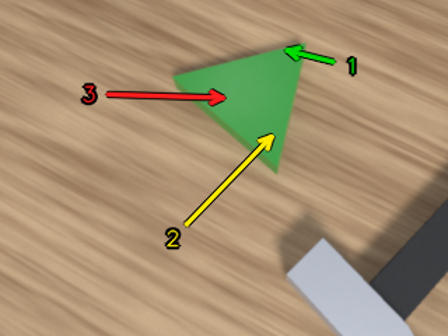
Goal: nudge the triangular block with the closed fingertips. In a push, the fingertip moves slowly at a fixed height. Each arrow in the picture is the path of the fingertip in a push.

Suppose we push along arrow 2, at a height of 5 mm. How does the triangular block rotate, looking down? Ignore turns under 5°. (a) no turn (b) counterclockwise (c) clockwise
b
